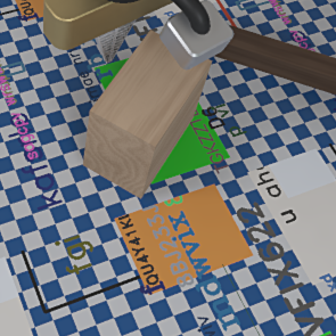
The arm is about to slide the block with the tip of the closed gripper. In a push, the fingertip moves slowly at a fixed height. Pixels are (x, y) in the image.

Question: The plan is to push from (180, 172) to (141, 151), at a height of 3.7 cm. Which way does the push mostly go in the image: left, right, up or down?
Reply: left

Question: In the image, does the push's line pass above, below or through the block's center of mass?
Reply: Below it

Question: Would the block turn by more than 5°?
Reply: Yes.
